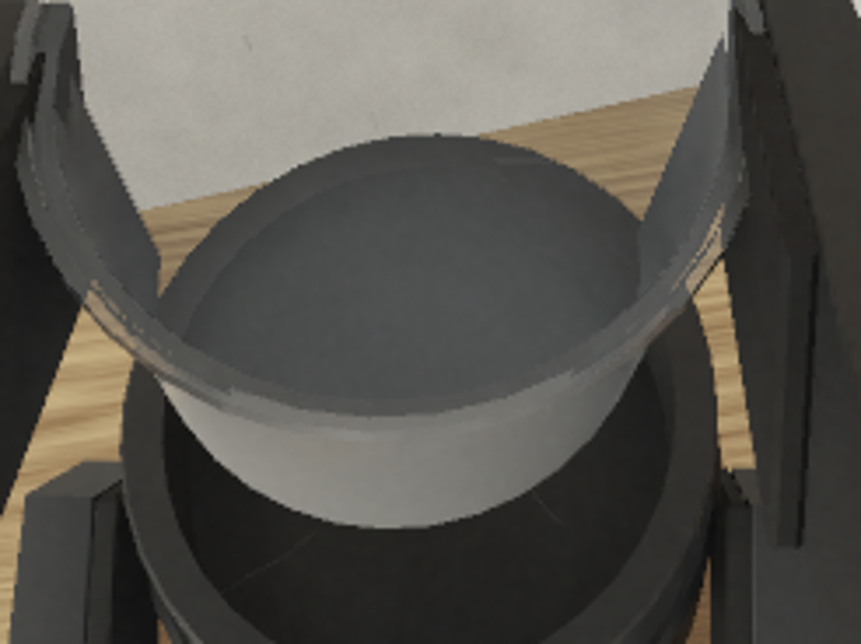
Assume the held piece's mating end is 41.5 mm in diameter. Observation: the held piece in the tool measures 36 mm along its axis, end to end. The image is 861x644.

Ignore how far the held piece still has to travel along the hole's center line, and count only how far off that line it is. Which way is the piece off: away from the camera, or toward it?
away

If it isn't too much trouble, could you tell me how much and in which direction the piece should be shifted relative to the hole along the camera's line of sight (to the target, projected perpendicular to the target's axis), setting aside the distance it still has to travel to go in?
4.1 mm toward the camera

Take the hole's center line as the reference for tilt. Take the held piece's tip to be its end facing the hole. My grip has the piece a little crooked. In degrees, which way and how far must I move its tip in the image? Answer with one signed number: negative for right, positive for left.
-3°

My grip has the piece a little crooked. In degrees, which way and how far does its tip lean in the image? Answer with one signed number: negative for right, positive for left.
3°

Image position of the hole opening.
[420, 400]

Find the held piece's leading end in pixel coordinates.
[402, 268]

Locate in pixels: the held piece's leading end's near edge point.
[446, 522]

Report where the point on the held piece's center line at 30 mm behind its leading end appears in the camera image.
[398, 98]

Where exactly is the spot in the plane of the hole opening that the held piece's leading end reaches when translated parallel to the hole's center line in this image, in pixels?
[417, 356]

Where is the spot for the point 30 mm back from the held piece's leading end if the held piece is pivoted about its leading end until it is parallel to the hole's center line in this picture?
[372, 95]
